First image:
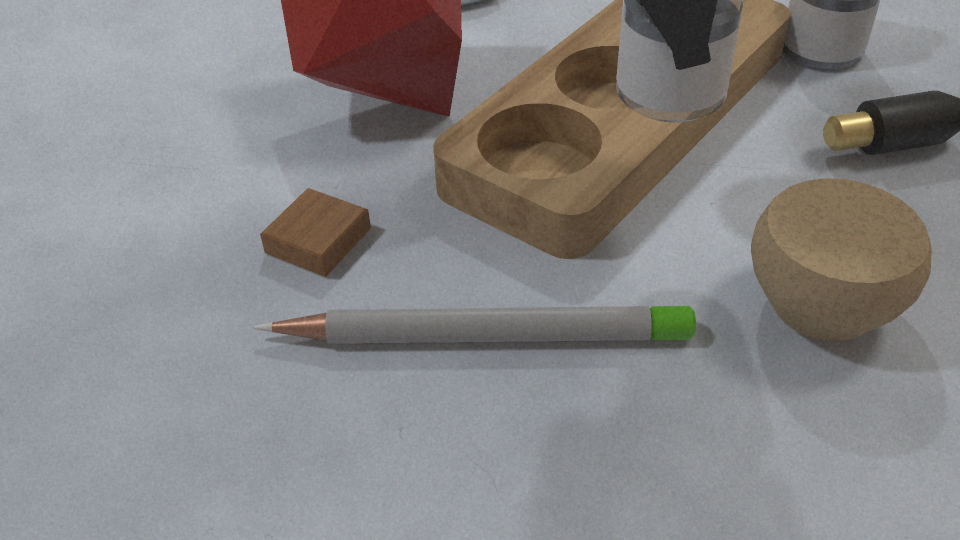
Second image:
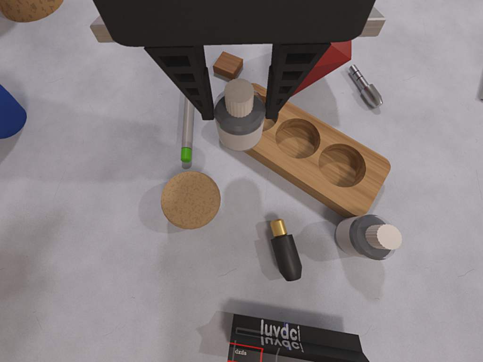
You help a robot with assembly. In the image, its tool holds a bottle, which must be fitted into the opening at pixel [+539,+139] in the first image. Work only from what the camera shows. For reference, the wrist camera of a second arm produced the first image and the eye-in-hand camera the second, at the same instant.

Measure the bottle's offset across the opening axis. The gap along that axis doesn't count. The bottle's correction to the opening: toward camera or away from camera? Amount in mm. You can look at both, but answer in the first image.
Away from camera, 11.1 mm.
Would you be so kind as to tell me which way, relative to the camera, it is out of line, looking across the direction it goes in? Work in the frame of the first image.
Toward the camera
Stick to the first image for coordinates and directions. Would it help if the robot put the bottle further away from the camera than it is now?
Yes
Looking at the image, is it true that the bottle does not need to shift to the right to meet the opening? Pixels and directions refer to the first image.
Yes
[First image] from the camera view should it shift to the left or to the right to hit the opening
to the left
